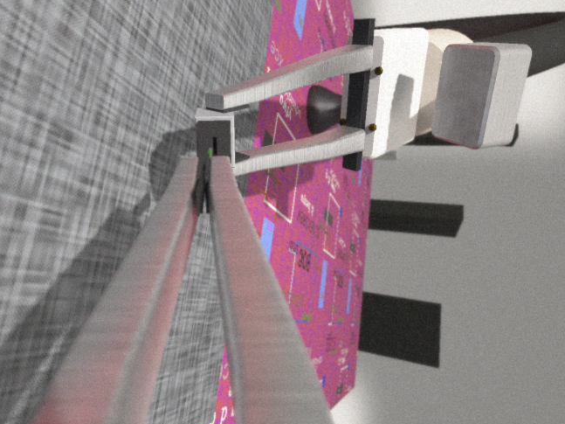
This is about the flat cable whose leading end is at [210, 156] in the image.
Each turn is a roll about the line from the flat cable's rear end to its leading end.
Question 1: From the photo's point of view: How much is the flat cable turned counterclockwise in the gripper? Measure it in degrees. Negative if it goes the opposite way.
0
